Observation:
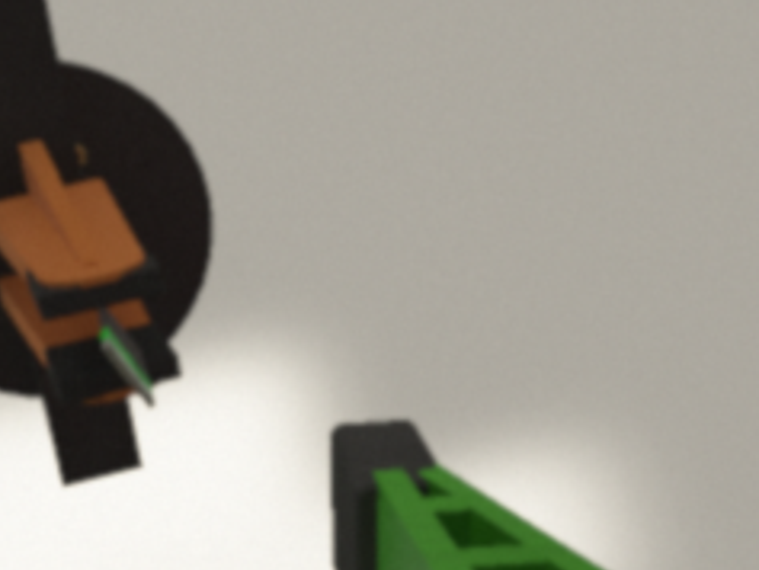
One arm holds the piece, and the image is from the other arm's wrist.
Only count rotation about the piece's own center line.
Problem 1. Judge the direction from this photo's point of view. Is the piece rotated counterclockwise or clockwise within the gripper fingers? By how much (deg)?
counterclockwise, 25°
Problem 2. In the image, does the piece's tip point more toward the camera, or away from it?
toward
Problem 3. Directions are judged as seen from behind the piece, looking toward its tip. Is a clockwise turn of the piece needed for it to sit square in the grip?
no
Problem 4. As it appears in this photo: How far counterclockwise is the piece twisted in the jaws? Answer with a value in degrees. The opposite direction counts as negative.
25
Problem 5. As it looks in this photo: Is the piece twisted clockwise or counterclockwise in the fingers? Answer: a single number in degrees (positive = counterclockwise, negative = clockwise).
25
